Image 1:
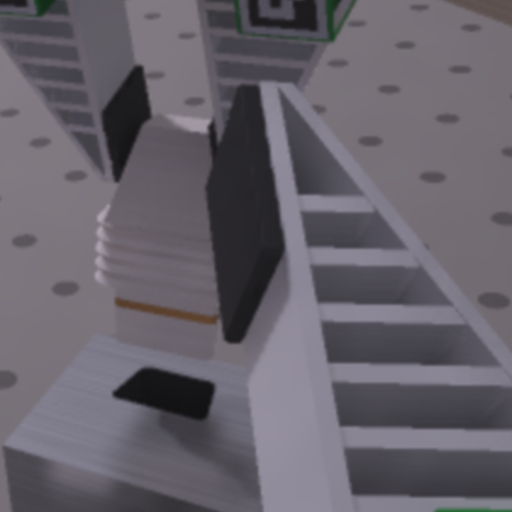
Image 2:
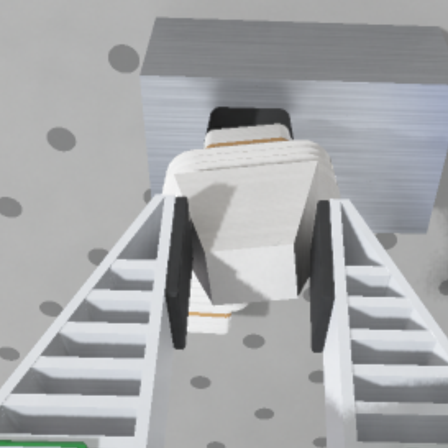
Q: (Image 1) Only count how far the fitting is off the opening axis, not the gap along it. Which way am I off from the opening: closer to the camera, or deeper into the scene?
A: Deeper into the scene.
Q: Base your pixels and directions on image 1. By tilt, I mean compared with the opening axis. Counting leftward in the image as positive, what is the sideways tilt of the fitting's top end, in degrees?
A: -6°
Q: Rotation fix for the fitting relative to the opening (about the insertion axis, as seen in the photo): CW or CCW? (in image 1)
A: CW
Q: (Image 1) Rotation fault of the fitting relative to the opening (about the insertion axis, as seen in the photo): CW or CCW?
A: CCW
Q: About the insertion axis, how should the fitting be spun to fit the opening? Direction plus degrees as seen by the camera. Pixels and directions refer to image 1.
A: CW 7°
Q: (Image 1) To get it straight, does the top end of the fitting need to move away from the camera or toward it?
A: Toward
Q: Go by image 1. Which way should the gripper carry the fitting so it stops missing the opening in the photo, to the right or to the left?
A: It should carry it to the left.
